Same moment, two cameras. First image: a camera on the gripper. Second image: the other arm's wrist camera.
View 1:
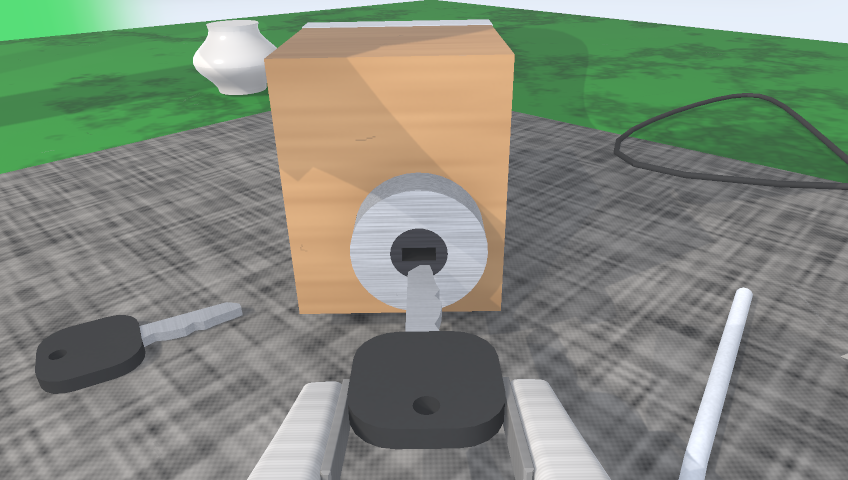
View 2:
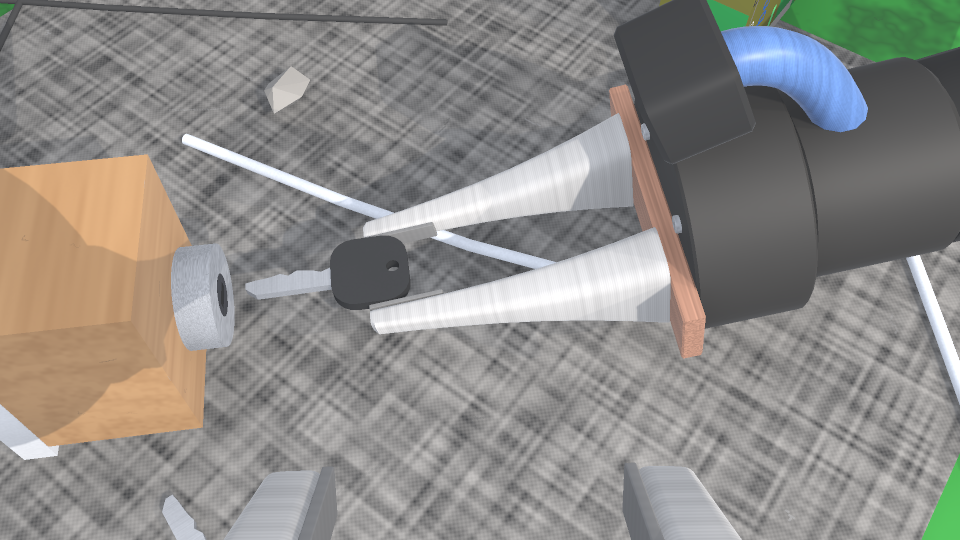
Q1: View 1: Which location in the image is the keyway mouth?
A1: [418, 254]

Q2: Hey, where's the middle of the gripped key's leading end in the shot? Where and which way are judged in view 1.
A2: [424, 270]

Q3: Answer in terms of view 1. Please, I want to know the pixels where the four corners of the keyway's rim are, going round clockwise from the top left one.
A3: [401, 248], [435, 247], [436, 260], [402, 260]

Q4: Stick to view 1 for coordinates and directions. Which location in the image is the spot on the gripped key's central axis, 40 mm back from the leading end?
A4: [426, 394]

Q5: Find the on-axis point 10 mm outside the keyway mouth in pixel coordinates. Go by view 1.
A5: [418, 277]

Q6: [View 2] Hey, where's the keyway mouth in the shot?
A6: [222, 294]

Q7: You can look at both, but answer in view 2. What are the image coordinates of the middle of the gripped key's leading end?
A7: [246, 288]

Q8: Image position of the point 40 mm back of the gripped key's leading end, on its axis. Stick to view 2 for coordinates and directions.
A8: [378, 271]

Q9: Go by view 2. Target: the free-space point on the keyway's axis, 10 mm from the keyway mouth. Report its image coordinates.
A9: [256, 291]

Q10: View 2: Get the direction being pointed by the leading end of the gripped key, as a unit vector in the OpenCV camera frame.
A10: [-0.99, 0.13, -0.05]

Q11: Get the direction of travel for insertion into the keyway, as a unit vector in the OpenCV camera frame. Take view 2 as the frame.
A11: [-0.99, 0.11, -0.08]

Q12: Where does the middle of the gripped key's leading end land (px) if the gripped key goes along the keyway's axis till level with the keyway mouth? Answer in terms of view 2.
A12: [222, 291]

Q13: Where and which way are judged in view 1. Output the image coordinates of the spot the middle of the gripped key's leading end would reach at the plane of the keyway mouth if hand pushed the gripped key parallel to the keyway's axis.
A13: [424, 254]

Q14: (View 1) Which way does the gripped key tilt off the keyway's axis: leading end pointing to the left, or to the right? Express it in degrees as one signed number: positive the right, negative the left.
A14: 0.0

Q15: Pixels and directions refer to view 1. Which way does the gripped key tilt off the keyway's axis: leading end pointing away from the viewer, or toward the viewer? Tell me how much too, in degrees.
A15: away, 2.5°

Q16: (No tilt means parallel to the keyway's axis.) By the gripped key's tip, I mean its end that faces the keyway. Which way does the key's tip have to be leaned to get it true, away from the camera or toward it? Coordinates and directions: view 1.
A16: Toward

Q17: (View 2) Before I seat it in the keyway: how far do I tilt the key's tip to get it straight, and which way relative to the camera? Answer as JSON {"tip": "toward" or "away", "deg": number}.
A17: {"tip": "toward", "deg": 2.1}

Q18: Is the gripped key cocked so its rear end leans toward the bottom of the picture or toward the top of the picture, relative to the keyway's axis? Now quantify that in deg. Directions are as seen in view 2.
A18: up, 1.4°
